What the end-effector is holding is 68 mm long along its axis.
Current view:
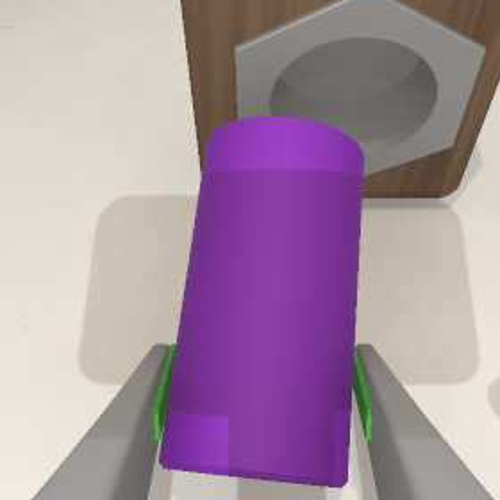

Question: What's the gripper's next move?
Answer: Swing the grasped item's tail end 7° right and 13° to the near side, pivoting on its tip. Move the grasped item 16.0 mm right and 4.7 mm to the near side. Then slide it straight in.
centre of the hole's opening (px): [352, 103]
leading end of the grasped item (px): [284, 156]
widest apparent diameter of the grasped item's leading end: 159 px
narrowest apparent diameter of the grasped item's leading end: 72 px
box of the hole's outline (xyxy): [270, 37, 437, 156]
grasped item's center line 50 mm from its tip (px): [261, 381]
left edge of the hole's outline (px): [270, 109]
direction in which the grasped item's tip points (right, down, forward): [0.10, -0.92, 0.37]
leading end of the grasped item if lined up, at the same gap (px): [356, 137]
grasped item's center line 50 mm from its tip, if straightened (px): [289, 366]
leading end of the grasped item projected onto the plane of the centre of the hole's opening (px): [283, 122]
